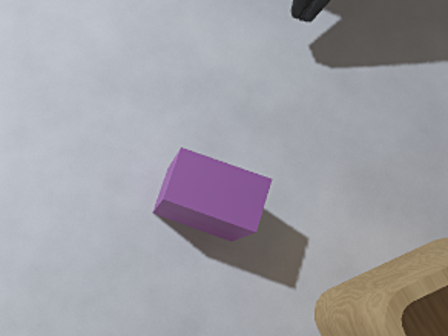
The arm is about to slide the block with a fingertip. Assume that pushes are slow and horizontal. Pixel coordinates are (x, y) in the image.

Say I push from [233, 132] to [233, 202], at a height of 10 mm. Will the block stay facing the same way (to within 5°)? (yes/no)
no
